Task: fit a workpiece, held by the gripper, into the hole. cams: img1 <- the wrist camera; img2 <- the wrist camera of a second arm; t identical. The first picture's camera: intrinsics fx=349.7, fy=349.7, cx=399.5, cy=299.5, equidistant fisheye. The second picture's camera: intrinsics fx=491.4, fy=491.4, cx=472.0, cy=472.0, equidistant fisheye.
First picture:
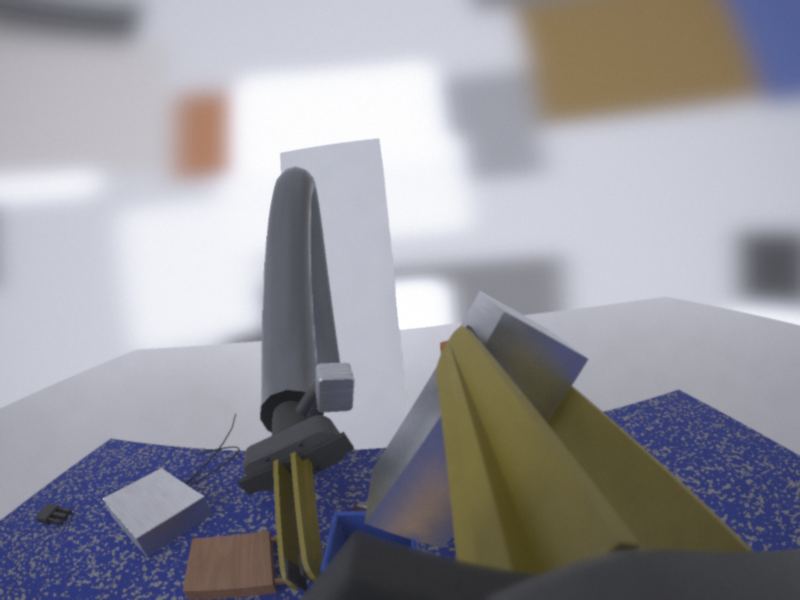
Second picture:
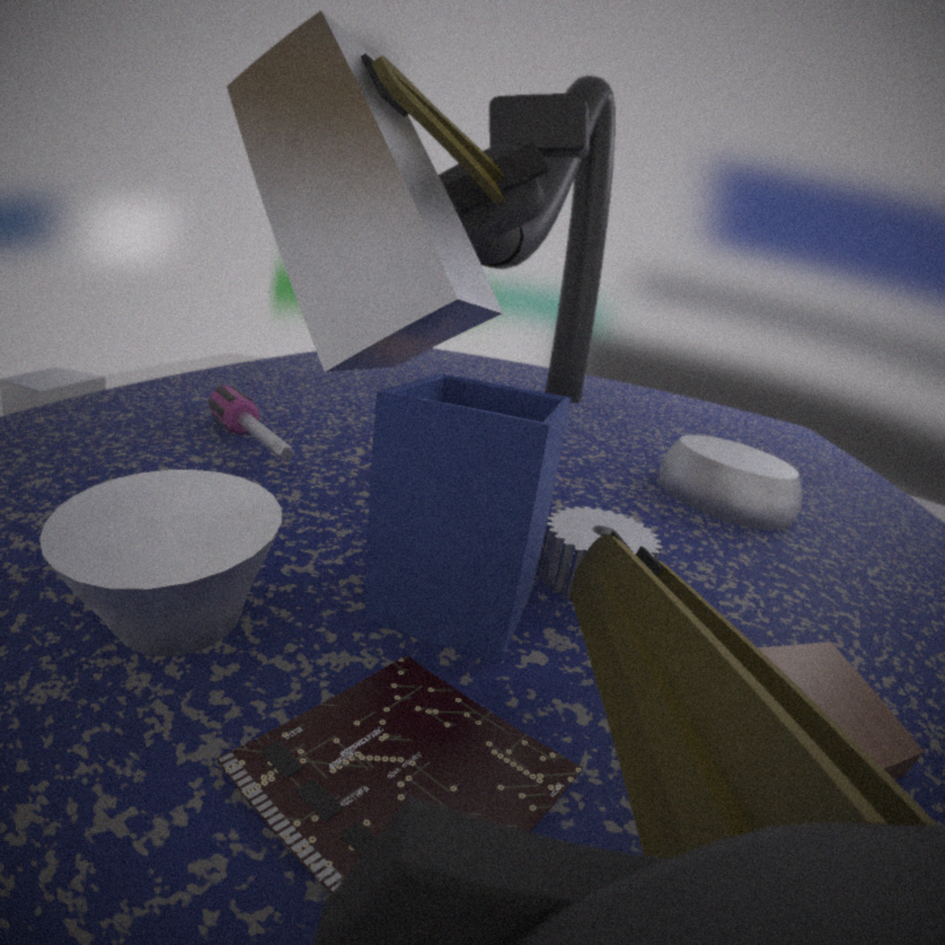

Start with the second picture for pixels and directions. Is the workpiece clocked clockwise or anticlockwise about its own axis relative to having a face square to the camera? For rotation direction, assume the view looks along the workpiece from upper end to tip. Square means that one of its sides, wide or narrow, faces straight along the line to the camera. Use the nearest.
Clockwise

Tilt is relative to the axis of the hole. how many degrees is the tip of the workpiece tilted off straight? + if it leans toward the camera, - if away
+16°

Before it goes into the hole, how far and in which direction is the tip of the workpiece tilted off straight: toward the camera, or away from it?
16° toward the camera

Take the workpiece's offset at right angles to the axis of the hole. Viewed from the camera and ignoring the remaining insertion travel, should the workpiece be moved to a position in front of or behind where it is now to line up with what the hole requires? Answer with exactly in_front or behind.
behind

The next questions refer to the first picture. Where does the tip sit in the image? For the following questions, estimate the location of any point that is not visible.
(404, 508)

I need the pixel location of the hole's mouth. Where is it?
(371, 538)

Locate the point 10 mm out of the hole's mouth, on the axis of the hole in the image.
(368, 525)

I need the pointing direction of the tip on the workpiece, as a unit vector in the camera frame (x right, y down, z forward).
[-0.46, 0.87, 0.18]

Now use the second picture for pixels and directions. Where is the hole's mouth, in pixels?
(484, 393)

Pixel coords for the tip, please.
(420, 339)

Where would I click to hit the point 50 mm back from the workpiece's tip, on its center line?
(360, 196)

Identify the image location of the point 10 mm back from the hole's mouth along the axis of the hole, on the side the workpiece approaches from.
(489, 360)

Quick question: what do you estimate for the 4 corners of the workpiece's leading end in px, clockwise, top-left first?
(324, 372), (457, 298), (503, 313), (394, 367)

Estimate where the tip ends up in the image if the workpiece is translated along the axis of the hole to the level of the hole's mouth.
(415, 386)

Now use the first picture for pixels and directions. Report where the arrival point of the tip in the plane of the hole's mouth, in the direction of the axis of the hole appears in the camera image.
(407, 526)

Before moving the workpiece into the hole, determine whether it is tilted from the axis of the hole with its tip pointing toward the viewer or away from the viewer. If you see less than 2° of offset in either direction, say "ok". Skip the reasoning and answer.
Away

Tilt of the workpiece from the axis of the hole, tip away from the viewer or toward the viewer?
Away
